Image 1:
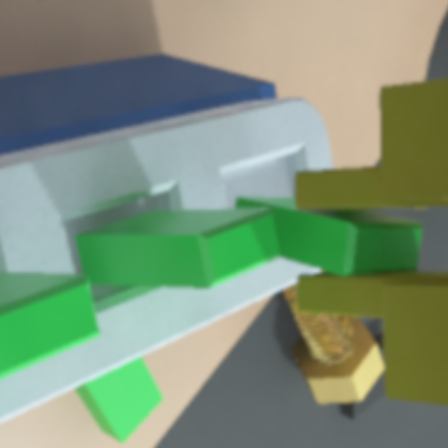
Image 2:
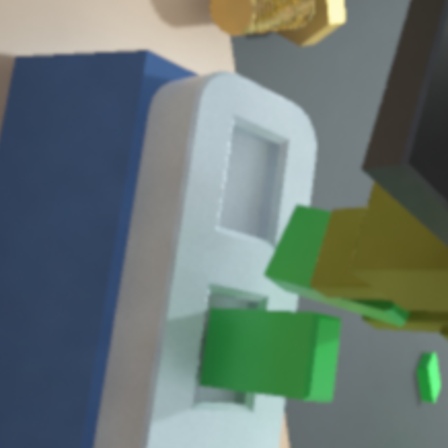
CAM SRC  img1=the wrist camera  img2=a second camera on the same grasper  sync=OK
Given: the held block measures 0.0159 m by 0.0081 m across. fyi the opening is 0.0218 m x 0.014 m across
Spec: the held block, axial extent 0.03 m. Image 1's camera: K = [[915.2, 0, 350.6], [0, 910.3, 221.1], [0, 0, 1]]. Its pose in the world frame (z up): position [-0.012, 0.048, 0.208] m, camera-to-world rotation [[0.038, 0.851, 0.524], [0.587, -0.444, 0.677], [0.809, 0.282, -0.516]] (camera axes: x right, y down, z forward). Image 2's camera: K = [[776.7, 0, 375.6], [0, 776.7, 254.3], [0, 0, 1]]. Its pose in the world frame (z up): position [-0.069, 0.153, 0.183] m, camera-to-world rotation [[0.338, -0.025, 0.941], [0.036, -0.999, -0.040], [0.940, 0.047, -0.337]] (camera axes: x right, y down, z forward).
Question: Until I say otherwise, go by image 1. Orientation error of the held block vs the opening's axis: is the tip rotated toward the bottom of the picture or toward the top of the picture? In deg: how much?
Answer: 9° up

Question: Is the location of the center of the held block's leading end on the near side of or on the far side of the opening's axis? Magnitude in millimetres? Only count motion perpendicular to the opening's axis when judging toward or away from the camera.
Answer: 13.2 mm to the near side

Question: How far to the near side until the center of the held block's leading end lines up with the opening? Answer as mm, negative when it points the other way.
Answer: -13.2

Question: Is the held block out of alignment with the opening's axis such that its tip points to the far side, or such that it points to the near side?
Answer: Far side

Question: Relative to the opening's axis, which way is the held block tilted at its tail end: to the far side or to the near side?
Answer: Near side

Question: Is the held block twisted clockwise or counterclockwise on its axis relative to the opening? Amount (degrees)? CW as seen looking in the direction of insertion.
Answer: 14° clockwise

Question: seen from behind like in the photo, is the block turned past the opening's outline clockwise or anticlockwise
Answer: clockwise
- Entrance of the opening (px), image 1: (272, 197)
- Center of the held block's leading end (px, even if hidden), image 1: (267, 219)
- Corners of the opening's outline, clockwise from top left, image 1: (226, 173), (301, 151), (312, 218), (240, 247)
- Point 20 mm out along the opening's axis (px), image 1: (354, 194)
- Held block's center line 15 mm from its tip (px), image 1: (324, 233)
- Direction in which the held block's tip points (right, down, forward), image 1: [-0.68, -0.16, 0.72]
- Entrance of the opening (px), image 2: (255, 183)
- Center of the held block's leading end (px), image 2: (287, 246)
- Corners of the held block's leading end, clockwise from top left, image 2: (293, 208), (308, 222), (280, 284), (264, 272)
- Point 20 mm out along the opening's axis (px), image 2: (327, 175)
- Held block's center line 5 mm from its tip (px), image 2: (306, 251)
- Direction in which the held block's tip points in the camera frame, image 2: [-0.83, -0.21, 0.52]
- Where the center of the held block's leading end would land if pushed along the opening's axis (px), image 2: (249, 247)
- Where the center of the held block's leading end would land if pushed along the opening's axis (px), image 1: (224, 220)

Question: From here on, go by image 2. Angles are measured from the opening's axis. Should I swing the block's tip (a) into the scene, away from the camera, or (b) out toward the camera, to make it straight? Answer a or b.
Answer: a

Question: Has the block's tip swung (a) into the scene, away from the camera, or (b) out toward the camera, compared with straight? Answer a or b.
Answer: b
